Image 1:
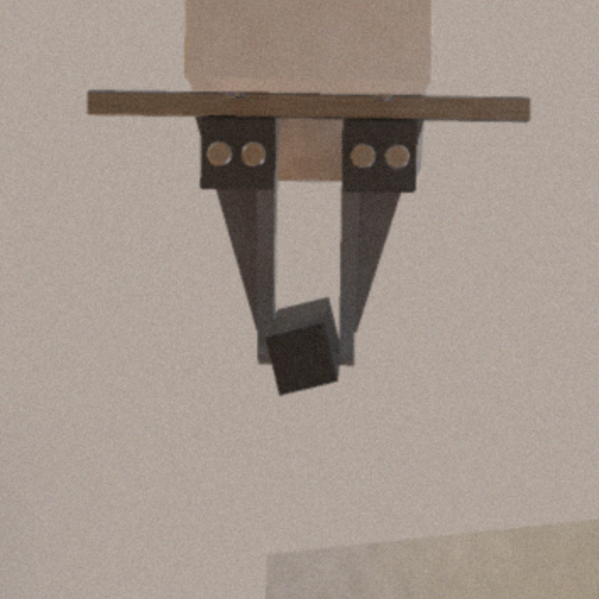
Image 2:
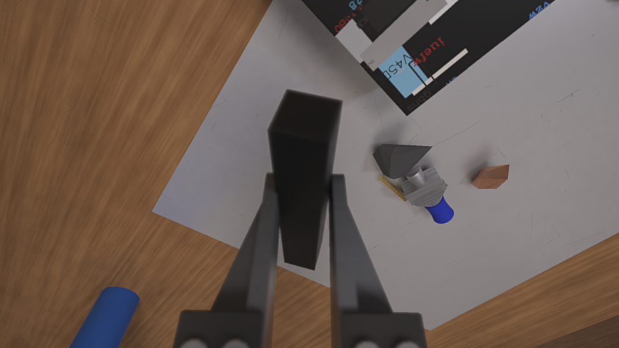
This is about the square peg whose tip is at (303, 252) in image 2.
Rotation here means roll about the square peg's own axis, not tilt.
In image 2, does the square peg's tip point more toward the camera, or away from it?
Away

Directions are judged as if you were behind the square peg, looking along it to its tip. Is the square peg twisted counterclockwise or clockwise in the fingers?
Clockwise
